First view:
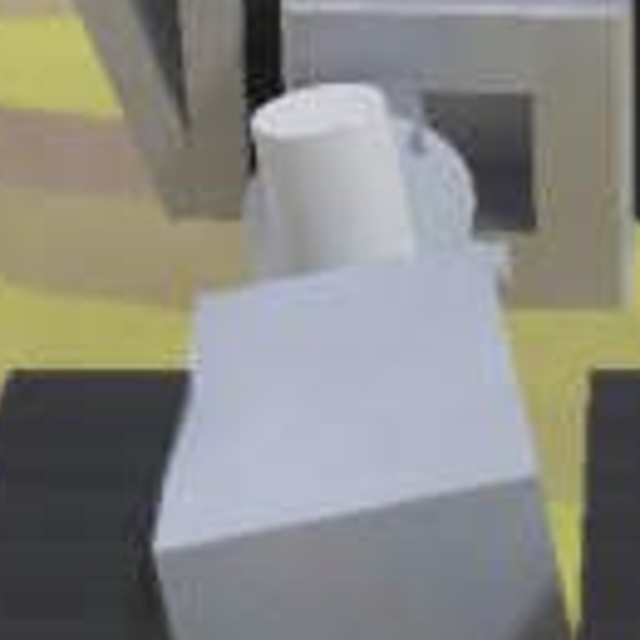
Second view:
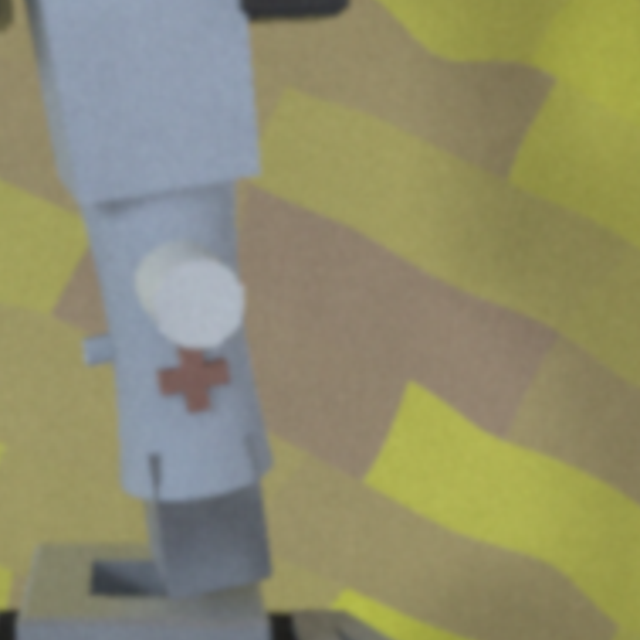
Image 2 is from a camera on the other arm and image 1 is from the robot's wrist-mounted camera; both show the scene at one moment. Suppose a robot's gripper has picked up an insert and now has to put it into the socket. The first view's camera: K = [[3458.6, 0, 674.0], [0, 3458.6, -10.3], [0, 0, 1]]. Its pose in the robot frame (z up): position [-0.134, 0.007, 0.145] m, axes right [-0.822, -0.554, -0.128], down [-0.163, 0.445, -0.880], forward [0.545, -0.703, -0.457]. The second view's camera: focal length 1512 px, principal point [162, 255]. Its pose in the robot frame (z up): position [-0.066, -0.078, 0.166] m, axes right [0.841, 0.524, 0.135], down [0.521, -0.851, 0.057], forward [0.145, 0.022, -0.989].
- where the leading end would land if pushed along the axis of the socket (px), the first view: [359, 144]
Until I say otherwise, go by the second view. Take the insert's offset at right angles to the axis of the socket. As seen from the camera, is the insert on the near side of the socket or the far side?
near
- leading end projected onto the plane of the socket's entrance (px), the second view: [211, 582]
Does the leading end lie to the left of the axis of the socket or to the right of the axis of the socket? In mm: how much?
right, 4.4 mm
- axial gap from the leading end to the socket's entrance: 0.9 mm
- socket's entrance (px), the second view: [143, 578]
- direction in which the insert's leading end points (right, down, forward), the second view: [0.14, 0.96, 0.23]
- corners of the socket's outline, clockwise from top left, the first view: [376, 90], [533, 93], [535, 233], [381, 229]
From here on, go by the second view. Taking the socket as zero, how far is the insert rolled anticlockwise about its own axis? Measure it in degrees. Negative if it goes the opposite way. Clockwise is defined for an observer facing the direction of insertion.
10
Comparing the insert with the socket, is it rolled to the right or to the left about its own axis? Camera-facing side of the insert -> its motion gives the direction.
right
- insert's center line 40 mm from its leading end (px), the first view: [378, 564]
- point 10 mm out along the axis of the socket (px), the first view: [432, 267]
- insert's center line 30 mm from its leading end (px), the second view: [146, 117]
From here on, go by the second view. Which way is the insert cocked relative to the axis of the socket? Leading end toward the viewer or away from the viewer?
away
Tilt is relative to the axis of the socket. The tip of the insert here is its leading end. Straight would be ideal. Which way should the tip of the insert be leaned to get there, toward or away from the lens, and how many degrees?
Toward the lens, 6°
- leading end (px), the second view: [211, 568]
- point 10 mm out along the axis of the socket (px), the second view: [145, 429]
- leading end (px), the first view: [356, 154]
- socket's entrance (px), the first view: [456, 162]
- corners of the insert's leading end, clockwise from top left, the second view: [151, 559], [248, 538], [273, 579], [170, 601]
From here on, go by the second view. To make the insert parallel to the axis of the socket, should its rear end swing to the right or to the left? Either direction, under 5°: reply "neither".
right
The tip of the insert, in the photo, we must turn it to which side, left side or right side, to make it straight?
left
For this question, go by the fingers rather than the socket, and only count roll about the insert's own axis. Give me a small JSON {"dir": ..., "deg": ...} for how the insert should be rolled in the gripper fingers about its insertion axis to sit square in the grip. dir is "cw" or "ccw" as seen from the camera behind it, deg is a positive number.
{"dir": "cw", "deg": 10}
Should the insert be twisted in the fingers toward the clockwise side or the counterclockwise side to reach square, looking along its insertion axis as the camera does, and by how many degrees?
the clockwise side, 10 degrees
